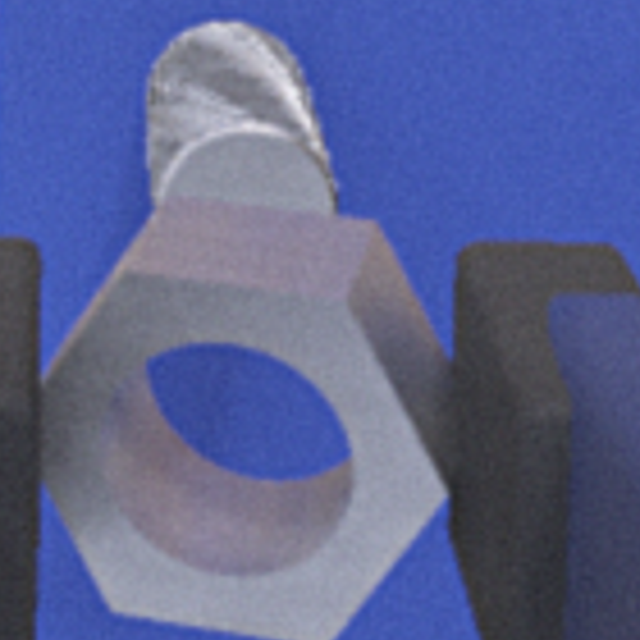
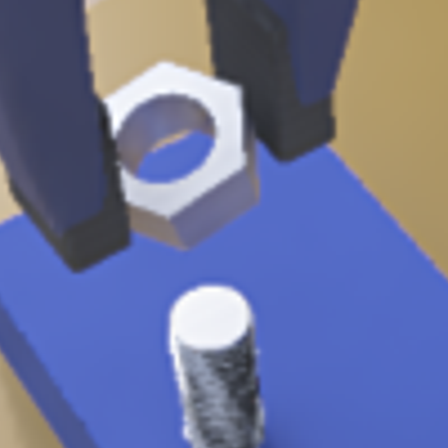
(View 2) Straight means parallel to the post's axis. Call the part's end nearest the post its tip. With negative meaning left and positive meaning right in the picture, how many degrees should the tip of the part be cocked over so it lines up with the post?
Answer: -9.8°

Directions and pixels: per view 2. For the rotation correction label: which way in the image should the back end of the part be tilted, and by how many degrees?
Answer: Right, 9.8°

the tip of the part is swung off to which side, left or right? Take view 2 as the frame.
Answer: right

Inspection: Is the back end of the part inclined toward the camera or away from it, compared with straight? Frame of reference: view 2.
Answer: The back end is inclined 12.4° toward the camera.

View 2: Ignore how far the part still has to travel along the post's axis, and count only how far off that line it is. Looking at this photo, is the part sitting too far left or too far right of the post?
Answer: It's sitting too far left.
